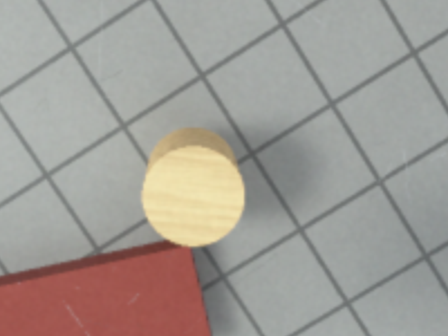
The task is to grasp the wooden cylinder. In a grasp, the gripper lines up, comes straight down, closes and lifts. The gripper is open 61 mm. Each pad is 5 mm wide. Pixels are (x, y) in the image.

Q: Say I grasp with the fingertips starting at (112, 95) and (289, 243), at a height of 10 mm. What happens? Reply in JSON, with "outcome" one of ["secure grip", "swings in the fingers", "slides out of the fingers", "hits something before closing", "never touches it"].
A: {"outcome": "secure grip"}
